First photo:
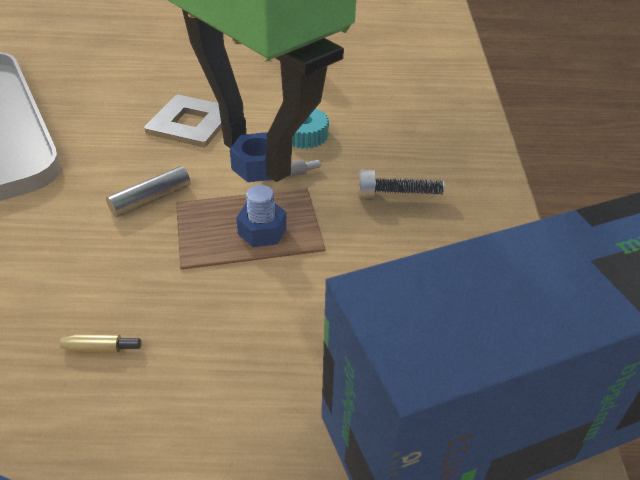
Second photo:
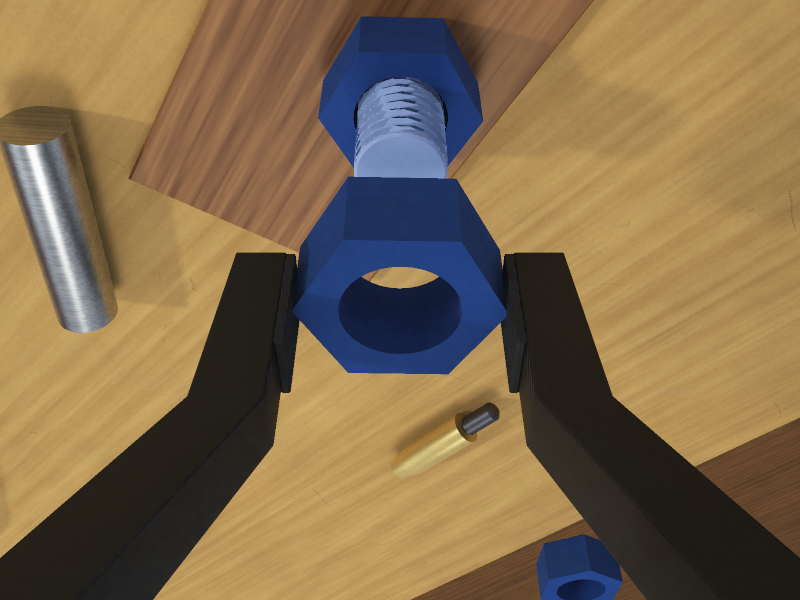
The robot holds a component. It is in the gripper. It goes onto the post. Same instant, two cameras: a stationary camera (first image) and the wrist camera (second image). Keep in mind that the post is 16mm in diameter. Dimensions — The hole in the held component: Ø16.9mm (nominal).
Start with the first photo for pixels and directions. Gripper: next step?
It's lined up and straight, so push it straight on.
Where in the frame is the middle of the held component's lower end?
(258, 167)
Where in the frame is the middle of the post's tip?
(260, 192)
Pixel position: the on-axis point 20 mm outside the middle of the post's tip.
(258, 164)
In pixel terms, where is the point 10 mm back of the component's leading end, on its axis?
(257, 152)
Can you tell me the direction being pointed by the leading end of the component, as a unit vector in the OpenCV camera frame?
[-0.02, 0.73, 0.69]
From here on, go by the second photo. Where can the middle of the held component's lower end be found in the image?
(400, 247)
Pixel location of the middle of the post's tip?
(400, 174)
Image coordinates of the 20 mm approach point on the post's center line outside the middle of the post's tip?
(401, 254)
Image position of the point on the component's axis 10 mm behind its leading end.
(400, 294)
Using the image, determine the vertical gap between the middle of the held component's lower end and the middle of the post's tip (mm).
18.3 mm
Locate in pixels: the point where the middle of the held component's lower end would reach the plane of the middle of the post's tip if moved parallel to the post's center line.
(400, 174)
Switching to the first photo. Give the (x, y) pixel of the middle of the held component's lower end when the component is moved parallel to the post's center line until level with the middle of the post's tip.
(259, 192)
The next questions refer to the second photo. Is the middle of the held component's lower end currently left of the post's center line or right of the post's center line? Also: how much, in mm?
left, 0.1 mm
